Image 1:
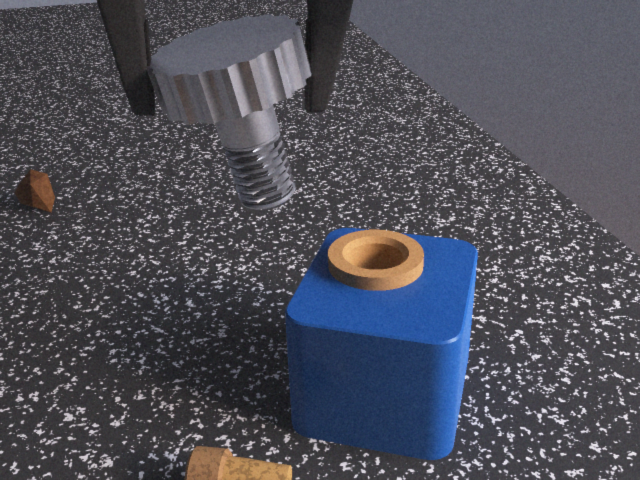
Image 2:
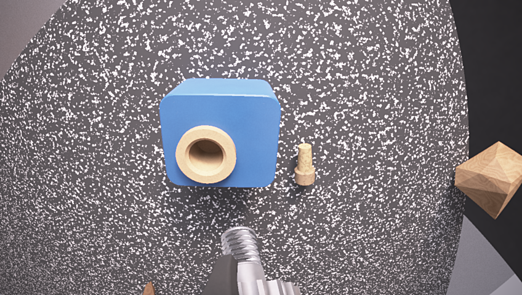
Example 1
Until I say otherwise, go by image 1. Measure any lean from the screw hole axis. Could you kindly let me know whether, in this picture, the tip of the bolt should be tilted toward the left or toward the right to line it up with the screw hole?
The tip should be tilted toward the left.

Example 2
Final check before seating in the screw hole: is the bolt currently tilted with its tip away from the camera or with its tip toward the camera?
It is tilted with its tip 4° away from the camera.

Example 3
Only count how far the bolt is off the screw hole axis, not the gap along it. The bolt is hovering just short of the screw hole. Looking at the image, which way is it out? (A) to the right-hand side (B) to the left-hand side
B

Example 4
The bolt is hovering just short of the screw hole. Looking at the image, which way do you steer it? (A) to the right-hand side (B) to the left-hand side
A

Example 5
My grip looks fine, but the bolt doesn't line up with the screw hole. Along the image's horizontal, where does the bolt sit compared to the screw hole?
To the left of it.

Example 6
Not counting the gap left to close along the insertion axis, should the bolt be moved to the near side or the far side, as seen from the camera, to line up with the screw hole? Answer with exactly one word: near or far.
far

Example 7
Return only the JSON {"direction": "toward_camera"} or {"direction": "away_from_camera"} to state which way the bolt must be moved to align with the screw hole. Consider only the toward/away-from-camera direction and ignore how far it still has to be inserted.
{"direction": "away_from_camera"}

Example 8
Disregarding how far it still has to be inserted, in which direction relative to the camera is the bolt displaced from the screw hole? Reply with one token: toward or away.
toward
